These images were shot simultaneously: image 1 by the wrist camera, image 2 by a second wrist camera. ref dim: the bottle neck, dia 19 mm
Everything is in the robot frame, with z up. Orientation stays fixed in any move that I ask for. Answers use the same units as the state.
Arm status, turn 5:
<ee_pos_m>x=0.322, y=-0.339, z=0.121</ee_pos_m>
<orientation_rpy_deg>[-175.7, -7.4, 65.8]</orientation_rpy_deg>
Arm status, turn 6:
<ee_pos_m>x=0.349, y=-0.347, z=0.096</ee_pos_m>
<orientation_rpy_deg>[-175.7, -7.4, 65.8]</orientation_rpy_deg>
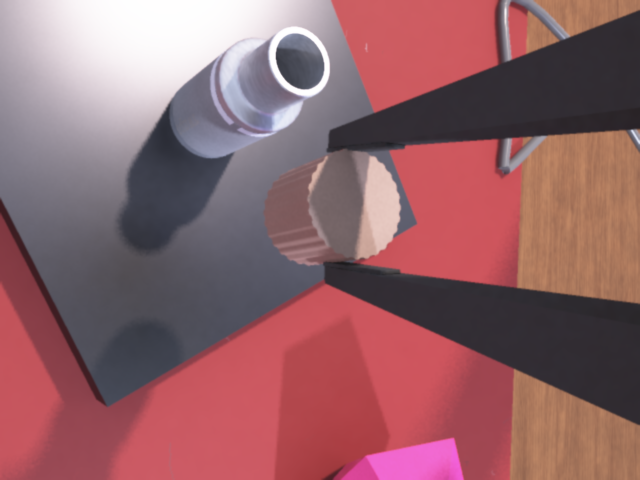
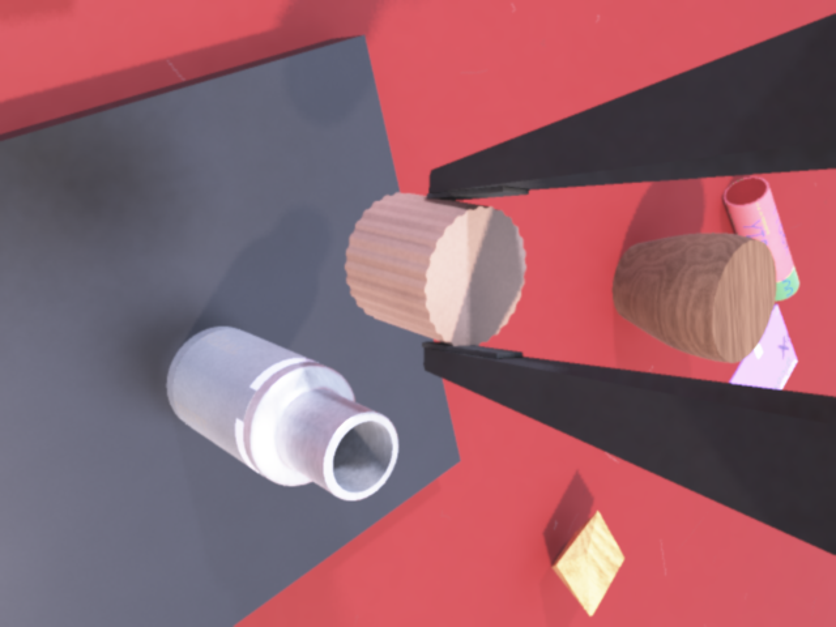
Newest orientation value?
[-175.7, -7.4, 65.8]
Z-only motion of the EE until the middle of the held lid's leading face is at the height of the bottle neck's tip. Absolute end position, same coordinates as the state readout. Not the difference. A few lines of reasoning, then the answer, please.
Now at x=0.349, y=-0.347, z=0.096
Move by x=0.000, y=0.000, z=-0.003
x: 0.349 + 0.000 = 0.349
y: -0.347 + 0.000 = -0.347
z: 0.096 - 0.003 = 0.093
Answer: x=0.349, y=-0.347, z=0.093
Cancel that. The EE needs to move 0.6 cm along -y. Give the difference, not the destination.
x=0.000, y=-0.006, z=0.000
